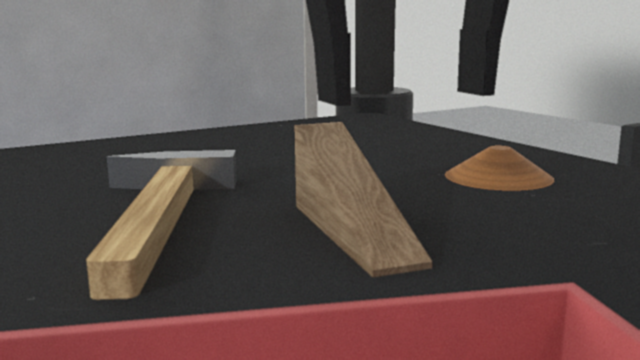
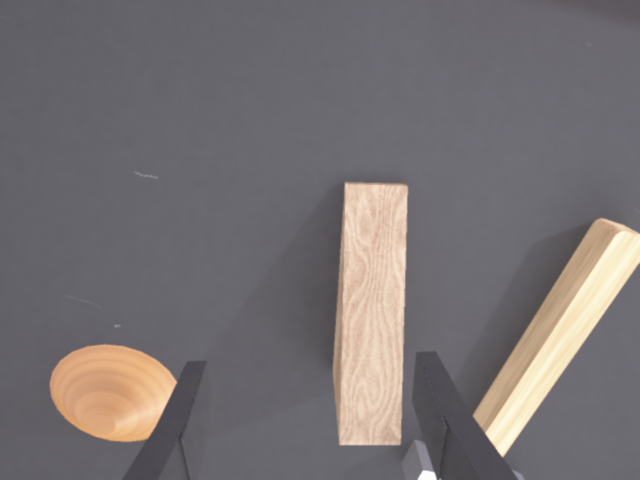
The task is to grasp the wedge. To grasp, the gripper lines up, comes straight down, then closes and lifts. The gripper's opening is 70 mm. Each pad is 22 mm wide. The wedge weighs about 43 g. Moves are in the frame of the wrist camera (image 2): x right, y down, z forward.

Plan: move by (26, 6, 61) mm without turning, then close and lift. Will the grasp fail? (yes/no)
no
